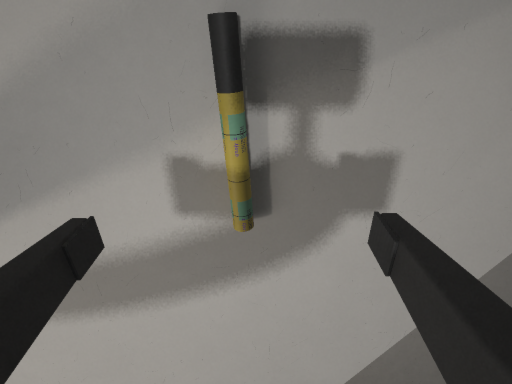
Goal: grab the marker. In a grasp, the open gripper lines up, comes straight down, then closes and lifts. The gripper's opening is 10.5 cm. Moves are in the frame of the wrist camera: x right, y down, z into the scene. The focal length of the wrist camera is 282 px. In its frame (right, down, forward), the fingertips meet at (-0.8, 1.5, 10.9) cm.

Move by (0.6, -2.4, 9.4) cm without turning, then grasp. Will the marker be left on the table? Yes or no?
No

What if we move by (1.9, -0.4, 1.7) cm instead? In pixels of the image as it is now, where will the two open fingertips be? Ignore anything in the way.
(162, 217) and (397, 213)

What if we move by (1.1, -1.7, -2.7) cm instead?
(87, 188) and (448, 181)

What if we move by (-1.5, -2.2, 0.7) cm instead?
(73, 176) and (327, 172)

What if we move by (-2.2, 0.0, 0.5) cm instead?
(53, 229) and (310, 225)
